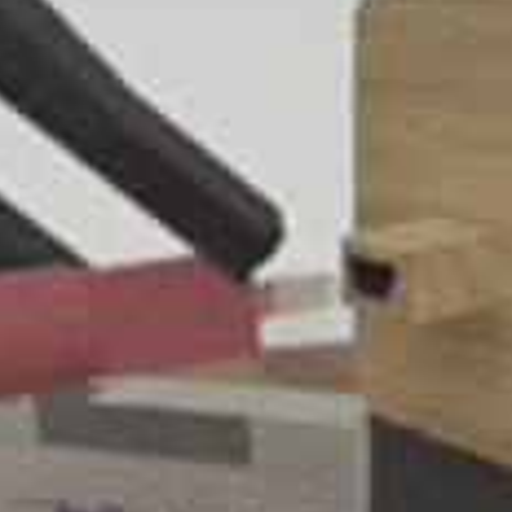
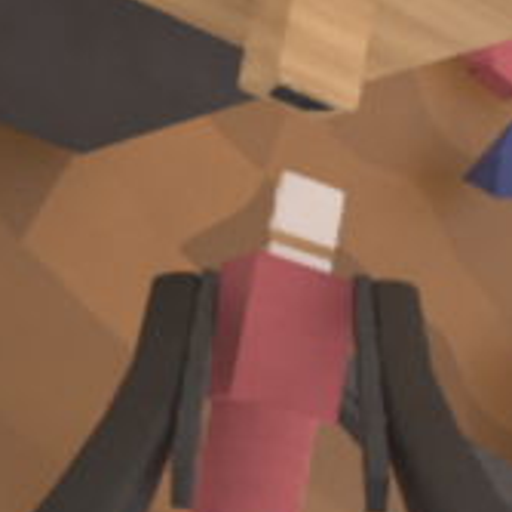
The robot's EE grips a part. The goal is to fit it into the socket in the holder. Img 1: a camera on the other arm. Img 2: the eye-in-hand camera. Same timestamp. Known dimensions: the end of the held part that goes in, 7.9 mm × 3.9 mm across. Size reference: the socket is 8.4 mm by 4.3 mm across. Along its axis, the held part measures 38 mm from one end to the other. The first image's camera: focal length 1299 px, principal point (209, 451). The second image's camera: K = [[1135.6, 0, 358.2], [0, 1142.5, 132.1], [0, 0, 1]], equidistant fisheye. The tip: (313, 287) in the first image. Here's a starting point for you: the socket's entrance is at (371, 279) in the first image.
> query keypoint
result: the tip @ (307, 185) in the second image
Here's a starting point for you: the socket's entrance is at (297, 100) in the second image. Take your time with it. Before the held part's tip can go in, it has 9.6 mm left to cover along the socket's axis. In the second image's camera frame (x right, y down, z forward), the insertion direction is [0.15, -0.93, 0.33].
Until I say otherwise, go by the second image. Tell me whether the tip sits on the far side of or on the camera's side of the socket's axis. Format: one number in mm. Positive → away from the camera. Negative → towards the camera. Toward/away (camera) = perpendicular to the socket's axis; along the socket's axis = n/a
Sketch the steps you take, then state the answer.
The second image: tip at (307, 185), socket at (297, 100)
The first image: tip at (313, 287), socket at (371, 279)
Let g be the gap along the axis, d the offset away from the second image's camera, and s the offset to the right in the second image
s ≈ 2.8 mm
In the second image it looks 9.2 mm out along the axis: 0.94 g + 0.35 d = 9.2
In the first image it looks -0.3 mm across the axis (down is positive): 0.94 d - 0.33 s = -0.3
Solving: g = 9.5 mm, d = 0.7 mm
Answer: +0.7
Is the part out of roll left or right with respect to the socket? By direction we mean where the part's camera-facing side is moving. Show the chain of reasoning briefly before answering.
Across its tip, its midline runs from (277, 174) to (336, 195)
Matched to the socket, that would run from (281, 173) to (333, 196)
So it's rolled about 10° left
Answer: left
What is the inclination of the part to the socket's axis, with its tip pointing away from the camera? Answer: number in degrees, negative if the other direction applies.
+2
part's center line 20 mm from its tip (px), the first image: (132, 316)
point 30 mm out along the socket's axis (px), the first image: (120, 328)
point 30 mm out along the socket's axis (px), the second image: (252, 359)
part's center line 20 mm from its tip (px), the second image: (273, 358)
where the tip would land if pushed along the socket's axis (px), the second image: (320, 106)
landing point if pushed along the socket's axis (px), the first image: (387, 273)
